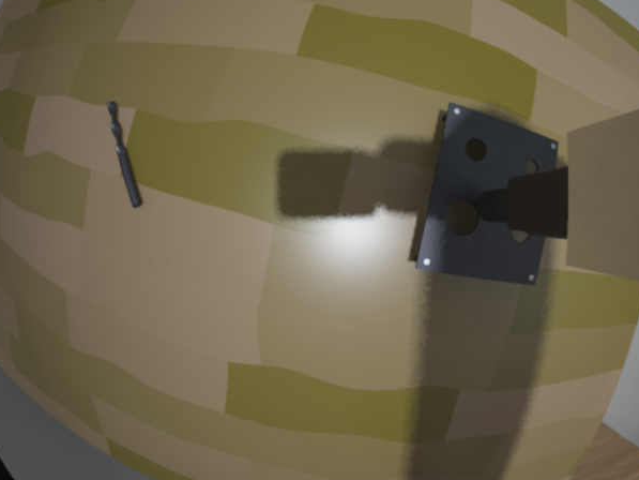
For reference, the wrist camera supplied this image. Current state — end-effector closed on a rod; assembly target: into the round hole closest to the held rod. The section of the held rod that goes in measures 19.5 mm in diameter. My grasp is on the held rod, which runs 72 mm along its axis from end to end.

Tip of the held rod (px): [490, 206]
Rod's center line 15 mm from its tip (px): [502, 205]
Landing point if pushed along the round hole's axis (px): [482, 206]
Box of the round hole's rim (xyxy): [446, 200, 478, 235]
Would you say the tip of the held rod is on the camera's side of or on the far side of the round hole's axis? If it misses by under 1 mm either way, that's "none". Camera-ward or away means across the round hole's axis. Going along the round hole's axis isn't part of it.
Far side
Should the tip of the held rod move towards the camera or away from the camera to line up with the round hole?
Towards
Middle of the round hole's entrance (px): [463, 218]
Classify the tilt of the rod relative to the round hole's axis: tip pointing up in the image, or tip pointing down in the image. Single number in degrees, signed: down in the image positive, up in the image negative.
0
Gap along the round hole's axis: 10 mm
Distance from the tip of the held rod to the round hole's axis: 16 mm
